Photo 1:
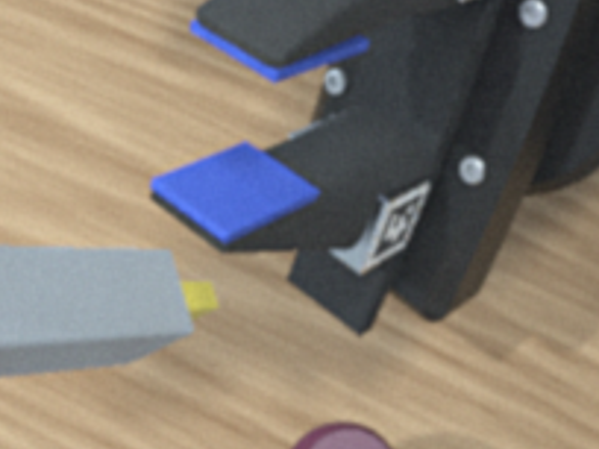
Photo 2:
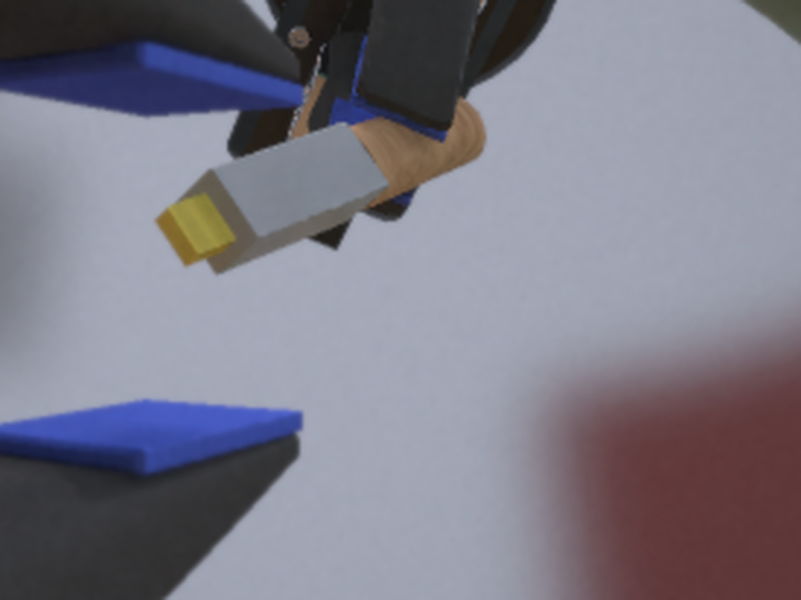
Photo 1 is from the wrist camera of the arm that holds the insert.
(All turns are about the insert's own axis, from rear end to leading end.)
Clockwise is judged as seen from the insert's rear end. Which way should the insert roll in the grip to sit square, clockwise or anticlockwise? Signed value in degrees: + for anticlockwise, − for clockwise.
-19

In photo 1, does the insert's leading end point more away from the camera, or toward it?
Away
